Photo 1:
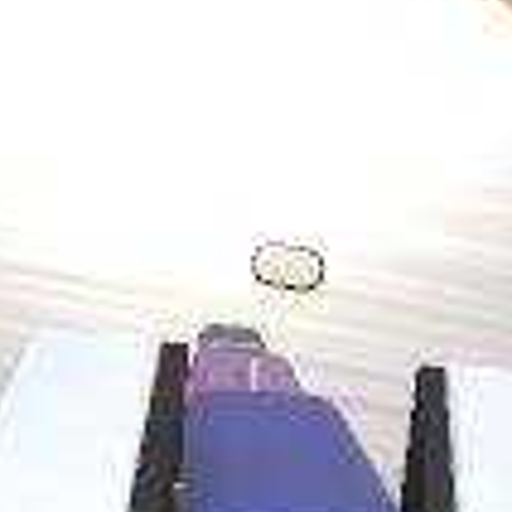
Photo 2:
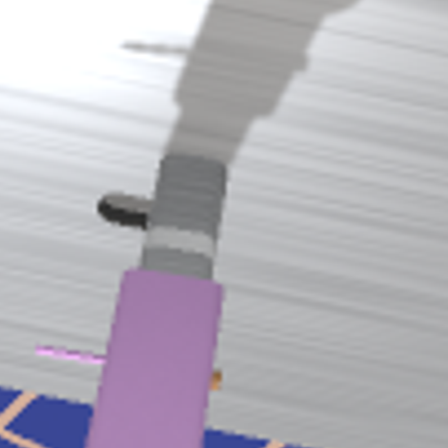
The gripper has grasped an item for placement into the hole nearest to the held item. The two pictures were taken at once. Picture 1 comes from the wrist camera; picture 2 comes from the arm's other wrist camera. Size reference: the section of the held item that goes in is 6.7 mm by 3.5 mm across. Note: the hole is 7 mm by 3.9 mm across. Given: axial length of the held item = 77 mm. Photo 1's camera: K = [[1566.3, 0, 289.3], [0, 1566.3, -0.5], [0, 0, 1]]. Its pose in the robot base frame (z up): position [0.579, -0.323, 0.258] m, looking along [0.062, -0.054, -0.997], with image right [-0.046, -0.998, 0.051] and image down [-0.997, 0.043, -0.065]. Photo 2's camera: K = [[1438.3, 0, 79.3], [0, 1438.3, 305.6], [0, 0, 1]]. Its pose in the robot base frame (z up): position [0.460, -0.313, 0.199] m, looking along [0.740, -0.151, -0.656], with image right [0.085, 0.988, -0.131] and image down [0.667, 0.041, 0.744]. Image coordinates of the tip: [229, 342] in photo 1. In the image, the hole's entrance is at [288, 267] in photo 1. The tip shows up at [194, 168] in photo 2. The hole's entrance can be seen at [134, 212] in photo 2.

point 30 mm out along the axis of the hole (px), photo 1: [306, 305]
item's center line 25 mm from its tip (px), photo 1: [245, 391]
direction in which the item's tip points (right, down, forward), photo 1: [-0.09, 0.05, 0.99]
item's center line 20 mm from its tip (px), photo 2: [166, 320]
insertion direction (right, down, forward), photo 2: [0.13, -0.74, 0.66]
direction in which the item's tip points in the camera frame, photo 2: [0.17, -0.73, 0.66]
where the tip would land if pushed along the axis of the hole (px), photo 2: [194, 161]
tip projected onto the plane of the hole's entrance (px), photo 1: [229, 341]
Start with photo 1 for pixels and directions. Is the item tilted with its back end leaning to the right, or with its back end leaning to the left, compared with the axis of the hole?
right
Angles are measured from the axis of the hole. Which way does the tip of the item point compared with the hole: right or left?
Left
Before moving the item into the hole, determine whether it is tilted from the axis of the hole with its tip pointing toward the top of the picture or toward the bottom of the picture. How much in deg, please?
1° up
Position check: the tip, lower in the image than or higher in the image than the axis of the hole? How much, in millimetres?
7 mm lower
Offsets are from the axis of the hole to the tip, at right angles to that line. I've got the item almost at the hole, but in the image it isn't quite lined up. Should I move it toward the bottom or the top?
top
